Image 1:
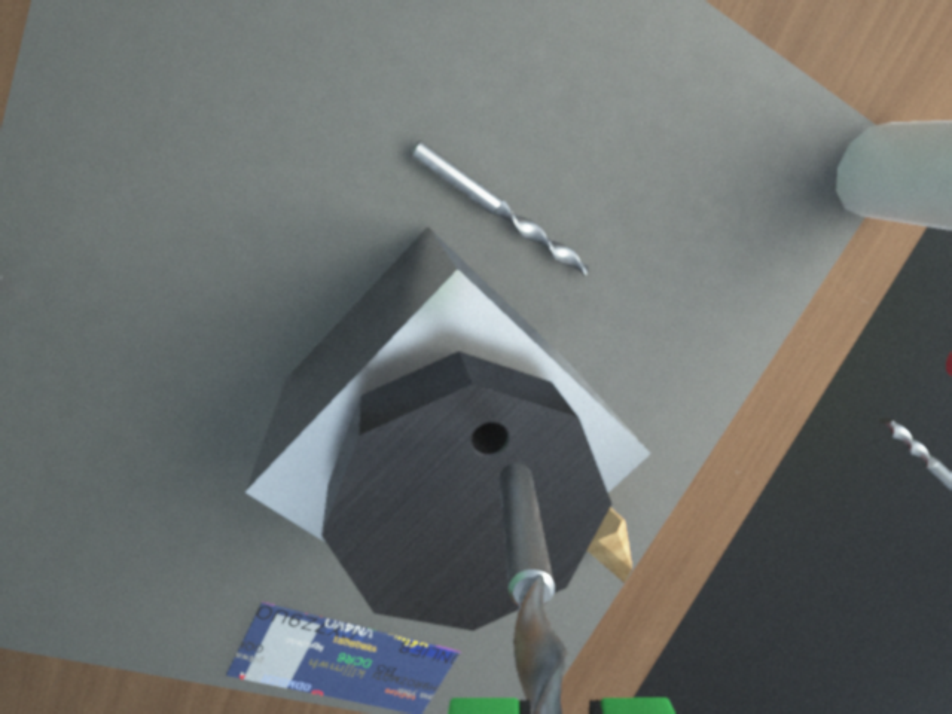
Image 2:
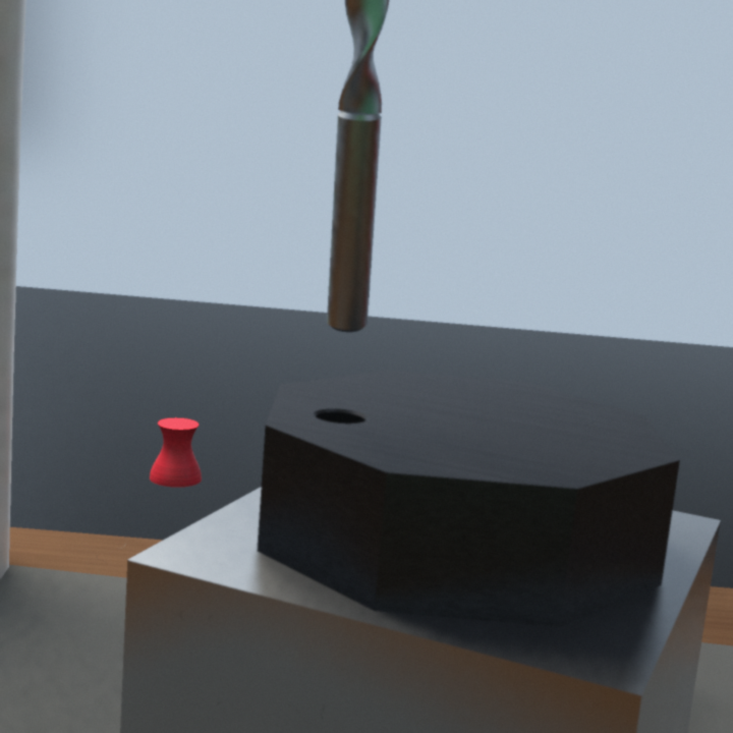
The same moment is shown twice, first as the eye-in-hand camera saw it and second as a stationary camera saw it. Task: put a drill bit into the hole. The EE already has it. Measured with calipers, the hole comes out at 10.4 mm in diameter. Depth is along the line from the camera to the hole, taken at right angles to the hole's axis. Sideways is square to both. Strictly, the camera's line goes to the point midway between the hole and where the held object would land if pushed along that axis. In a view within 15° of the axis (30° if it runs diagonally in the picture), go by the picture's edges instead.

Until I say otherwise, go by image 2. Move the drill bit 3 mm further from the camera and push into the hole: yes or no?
No. That move goes the wrong way. Tilt the drill bit's tail end 11° further from the camera, pivoting on its leading end. Shift the drill bit 3 mm nearer to the camera. Then push it straight in.
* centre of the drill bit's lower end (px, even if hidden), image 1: (515, 476)
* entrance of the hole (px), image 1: (489, 439)
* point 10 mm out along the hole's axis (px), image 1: (497, 457)
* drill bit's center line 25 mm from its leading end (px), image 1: (523, 531)
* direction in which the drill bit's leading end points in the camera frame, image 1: [0.00, -0.27, 0.96]
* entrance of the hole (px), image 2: (340, 416)
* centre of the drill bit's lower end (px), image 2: (346, 326)
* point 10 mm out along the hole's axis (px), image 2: (344, 369)
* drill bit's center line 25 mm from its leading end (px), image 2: (353, 209)
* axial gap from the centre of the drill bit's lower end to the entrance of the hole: 18 mm
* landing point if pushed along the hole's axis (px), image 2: (339, 412)
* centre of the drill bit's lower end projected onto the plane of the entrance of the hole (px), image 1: (500, 441)
